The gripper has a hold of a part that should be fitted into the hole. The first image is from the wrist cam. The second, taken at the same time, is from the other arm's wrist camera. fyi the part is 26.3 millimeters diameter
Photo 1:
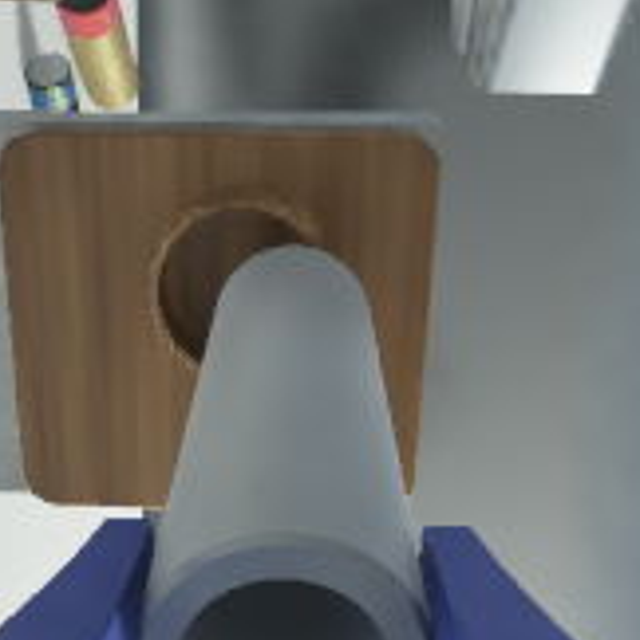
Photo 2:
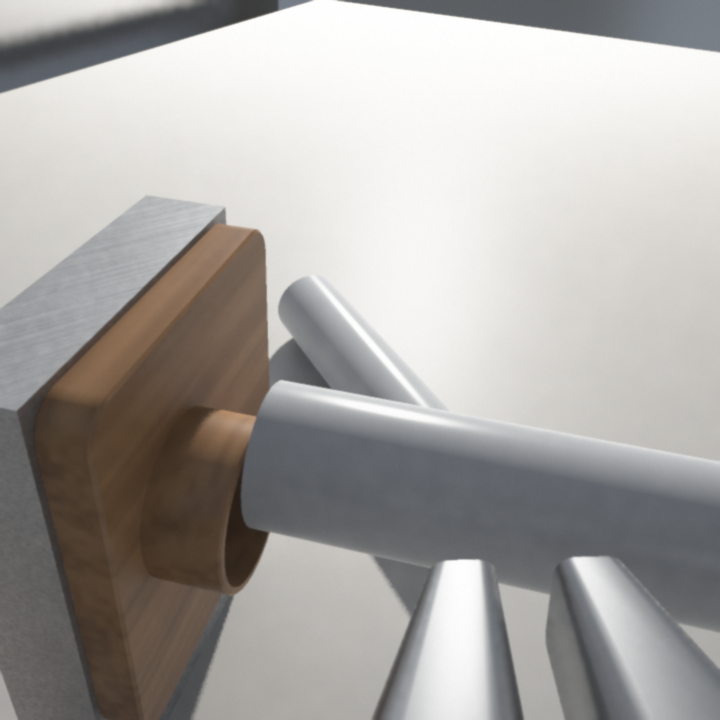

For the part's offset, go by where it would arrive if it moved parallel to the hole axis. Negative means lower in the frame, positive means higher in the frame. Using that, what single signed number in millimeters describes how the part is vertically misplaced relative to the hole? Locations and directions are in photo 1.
-4.7 mm
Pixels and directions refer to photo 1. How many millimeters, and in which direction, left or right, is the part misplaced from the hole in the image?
8.8 mm, right
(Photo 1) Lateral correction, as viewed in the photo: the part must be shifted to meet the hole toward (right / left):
Left
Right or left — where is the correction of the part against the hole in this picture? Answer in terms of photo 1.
Left
